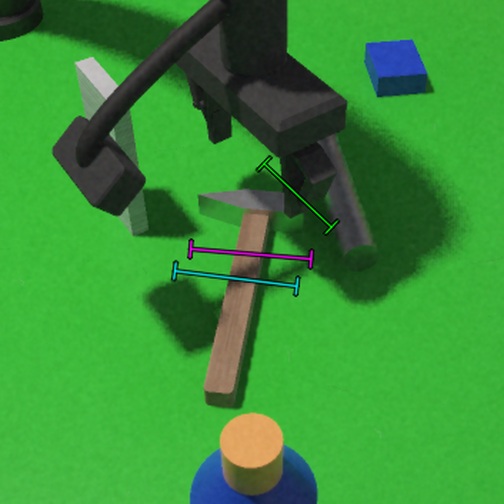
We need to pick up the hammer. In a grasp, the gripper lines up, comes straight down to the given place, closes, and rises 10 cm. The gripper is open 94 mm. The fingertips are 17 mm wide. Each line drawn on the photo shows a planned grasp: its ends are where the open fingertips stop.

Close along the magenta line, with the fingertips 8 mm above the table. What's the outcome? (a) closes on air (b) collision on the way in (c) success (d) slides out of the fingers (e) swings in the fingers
c
